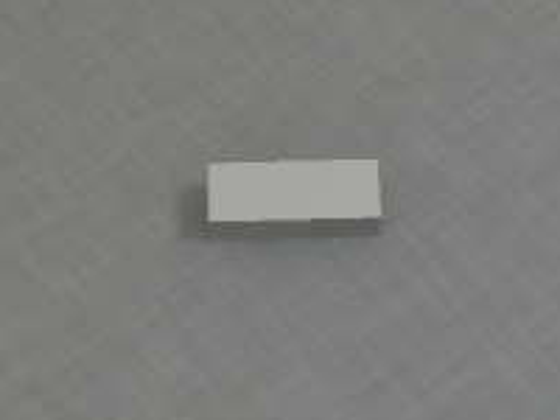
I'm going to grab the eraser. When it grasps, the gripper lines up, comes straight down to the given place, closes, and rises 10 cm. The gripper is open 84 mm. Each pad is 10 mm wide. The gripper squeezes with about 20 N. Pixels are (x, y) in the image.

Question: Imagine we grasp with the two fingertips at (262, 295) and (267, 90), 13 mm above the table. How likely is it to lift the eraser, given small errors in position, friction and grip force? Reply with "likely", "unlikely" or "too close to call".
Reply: too close to call
